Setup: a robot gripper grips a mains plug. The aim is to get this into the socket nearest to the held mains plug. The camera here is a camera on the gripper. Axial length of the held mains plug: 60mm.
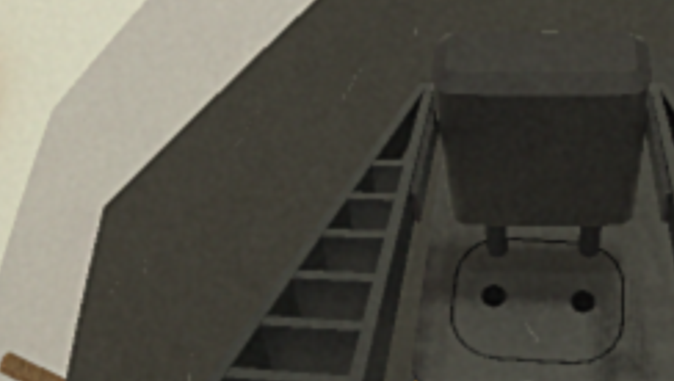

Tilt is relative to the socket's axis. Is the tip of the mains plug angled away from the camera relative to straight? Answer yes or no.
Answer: no
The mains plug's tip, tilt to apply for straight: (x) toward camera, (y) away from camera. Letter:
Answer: y
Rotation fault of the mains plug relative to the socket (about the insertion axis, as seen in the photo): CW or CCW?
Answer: CCW
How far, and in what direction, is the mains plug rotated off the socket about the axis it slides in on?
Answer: 3 degrees counterclockwise
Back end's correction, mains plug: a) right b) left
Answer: a
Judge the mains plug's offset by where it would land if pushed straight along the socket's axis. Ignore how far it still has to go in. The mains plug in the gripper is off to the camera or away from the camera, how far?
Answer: Away from the camera, 6.4 mm.
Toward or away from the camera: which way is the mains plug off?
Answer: Away from the camera
